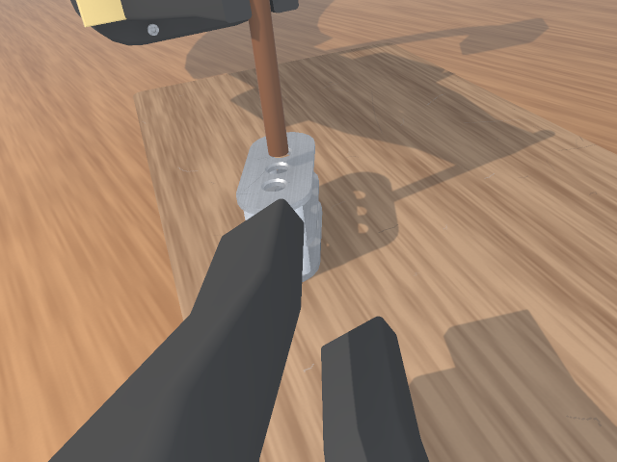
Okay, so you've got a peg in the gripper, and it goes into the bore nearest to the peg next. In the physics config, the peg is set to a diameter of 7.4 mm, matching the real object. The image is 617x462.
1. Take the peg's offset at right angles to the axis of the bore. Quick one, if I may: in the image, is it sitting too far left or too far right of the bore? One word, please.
right
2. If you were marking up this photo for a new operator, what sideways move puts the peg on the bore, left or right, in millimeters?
Left, 1 mm
